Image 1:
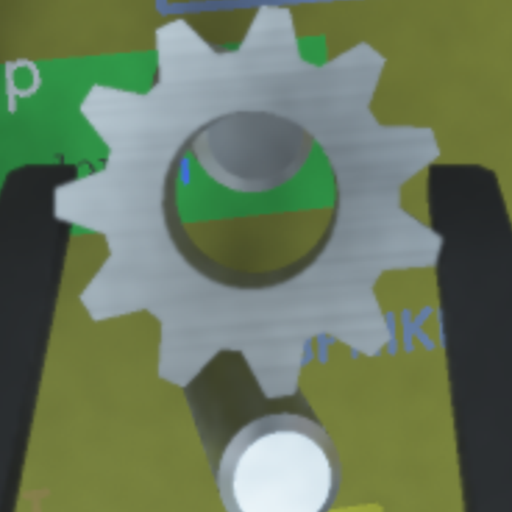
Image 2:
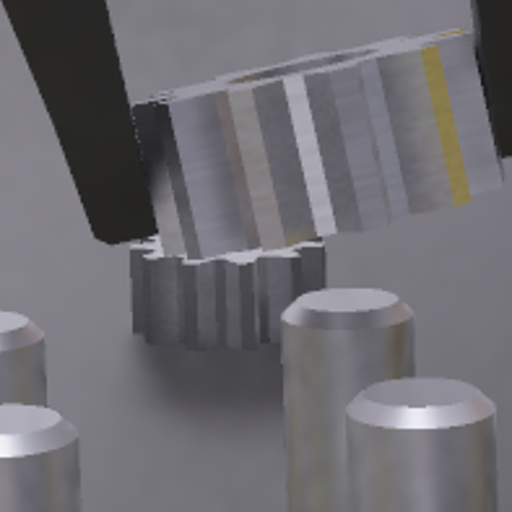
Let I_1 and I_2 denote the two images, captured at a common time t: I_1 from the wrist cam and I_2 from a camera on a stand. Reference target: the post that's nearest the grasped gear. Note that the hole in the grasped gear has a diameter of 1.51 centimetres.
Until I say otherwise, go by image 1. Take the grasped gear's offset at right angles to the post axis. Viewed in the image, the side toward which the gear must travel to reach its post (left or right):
Right

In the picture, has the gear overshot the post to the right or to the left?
It has overshot to the left.

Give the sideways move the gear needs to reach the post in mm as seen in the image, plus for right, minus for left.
+1 mm

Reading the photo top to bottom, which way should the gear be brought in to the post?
Toward the top

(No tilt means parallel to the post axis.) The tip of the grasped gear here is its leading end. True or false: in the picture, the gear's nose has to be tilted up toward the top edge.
True

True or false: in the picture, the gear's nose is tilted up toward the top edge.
False

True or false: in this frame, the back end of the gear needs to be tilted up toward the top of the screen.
False

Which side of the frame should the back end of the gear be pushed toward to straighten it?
Right

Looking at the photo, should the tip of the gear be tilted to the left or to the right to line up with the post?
To the left.
